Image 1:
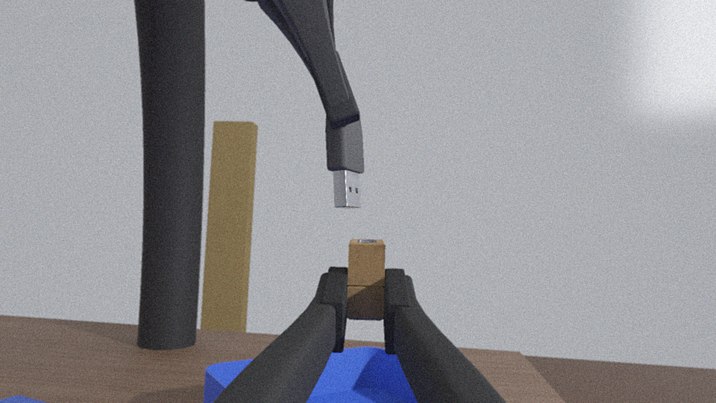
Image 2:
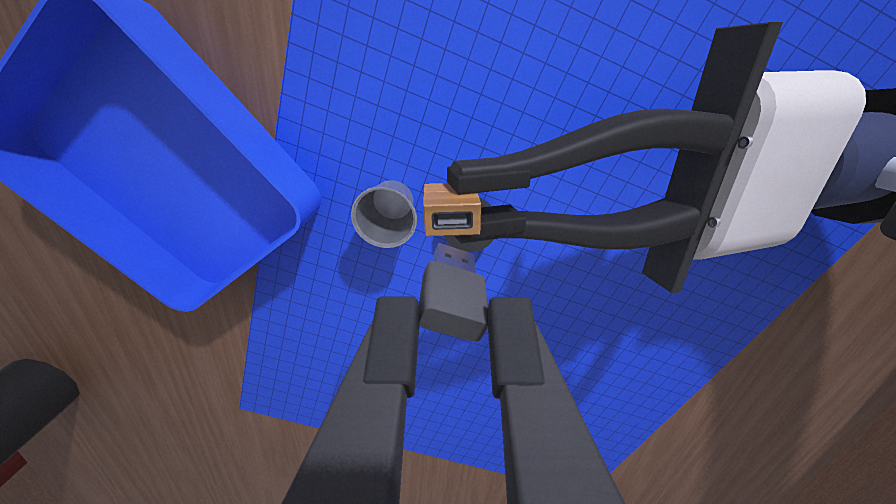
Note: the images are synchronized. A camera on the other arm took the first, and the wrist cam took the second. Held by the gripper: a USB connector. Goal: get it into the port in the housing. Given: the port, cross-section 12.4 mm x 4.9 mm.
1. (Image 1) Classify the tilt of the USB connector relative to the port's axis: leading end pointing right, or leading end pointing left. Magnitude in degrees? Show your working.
Leading end at [348, 207]
20 mm back along its center line: [345, 147]
If it were straight, that would be at [349, 147]
The difference has a component of 4.6 px left
At about 3.01 px/mm, that's 4.6 / 3.01 = 1.5 mm
Its rear end leans asin(1.5 / 20) = 4° that way, so its leading end points right
Answer: right, 4°
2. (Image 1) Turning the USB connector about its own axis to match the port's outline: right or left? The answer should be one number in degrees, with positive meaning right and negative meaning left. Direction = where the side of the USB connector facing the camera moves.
21
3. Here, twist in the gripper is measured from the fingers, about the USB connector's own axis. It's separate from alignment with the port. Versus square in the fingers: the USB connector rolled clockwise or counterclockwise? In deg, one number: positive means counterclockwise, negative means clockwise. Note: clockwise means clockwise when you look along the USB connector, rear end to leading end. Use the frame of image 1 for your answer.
-21
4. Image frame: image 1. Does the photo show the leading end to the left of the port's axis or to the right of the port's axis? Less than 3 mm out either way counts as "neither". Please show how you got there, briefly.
Leading end at [348, 207], port at [367, 241]
Gap along the axis ≈ 10.8 mm
Pushed straight in, it lands at [347, 240]
Its miss has a component of 20.0 px left
Scale that way ≈ 3.03 px/mm
Offset = 20.0 / 3.03 = 6.6 mm
Answer: left
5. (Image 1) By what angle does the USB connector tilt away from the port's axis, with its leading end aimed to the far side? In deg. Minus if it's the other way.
-4
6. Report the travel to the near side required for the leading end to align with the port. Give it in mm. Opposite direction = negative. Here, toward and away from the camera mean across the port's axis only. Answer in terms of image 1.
0.4
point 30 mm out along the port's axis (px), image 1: [369, 150]
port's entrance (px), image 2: [452, 220]
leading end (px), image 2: [453, 253]
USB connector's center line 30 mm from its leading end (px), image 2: [453, 322]
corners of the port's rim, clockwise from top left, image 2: [433, 214], [471, 213], [471, 226], [434, 228]
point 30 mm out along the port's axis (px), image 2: [459, 267]
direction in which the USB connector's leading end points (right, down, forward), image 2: [0.02, -0.55, 0.84]
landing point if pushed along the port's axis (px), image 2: [452, 238]
